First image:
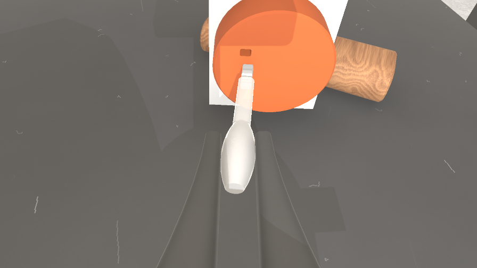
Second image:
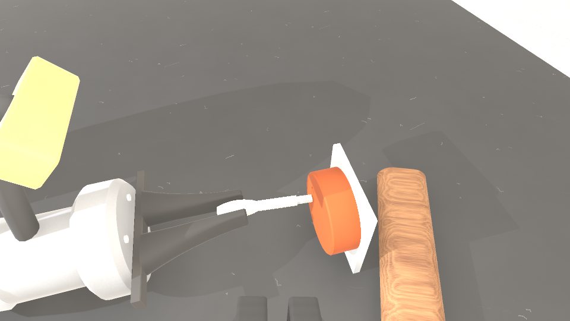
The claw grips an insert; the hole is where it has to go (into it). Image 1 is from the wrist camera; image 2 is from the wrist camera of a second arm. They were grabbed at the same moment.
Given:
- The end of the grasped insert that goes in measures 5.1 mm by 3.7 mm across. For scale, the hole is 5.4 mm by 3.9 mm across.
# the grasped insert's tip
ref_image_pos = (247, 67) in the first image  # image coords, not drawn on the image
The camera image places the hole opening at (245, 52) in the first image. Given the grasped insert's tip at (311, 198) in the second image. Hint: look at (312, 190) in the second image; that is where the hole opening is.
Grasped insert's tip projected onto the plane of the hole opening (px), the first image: (247, 65)
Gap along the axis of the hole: 1 mm
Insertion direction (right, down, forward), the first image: [0.00, -0.74, 0.67]
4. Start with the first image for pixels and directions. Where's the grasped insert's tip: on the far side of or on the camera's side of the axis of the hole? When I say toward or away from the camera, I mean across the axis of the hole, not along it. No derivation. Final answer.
Far side
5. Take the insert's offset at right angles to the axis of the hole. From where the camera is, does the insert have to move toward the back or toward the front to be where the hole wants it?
front
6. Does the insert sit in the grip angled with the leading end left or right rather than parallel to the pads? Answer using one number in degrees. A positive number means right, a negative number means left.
5
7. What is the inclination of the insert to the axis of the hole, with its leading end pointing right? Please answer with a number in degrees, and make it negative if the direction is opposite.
5
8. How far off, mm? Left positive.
-1 mm
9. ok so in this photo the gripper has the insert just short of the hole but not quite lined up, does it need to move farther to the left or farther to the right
farther to the left
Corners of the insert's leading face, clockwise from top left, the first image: (242, 63), (253, 64), (253, 70), (242, 70)
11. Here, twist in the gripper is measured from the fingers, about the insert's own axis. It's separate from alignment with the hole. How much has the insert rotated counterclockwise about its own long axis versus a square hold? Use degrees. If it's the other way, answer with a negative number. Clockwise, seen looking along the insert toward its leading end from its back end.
0
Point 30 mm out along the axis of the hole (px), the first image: (246, 94)
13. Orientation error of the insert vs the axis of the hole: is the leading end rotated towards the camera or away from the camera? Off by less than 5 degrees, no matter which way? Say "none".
none
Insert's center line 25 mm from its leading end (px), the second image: (278, 202)
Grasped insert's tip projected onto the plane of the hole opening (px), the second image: (313, 197)
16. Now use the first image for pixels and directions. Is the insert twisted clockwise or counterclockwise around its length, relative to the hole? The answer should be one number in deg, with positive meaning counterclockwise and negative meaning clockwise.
4
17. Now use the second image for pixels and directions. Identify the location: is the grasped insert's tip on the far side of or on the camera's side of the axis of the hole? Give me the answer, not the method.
Far side
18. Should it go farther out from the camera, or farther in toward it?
Farther in toward the camera, 5 mm.
